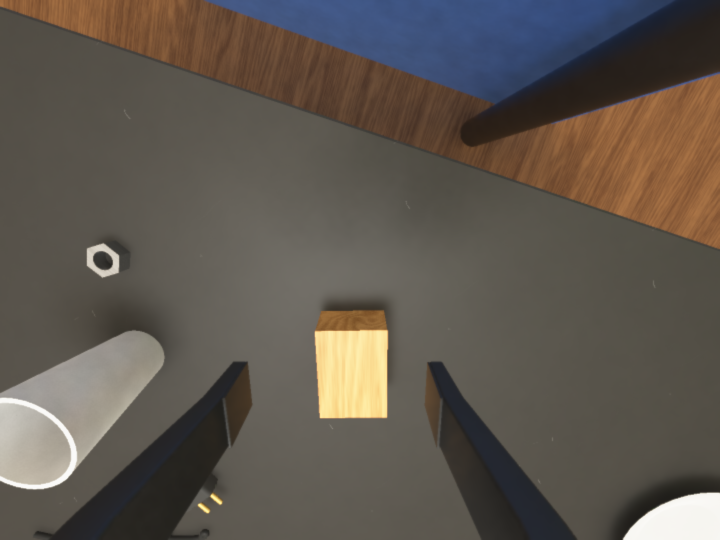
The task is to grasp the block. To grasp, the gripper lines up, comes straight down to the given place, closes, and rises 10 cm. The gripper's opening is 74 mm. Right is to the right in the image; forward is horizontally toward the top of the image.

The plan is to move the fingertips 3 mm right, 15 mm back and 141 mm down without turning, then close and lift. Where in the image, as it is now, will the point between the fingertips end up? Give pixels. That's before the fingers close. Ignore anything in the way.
(353, 299)

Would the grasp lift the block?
No.

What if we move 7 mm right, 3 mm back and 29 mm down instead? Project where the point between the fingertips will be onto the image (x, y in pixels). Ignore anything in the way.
(354, 354)

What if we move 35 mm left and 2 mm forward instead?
(253, 380)
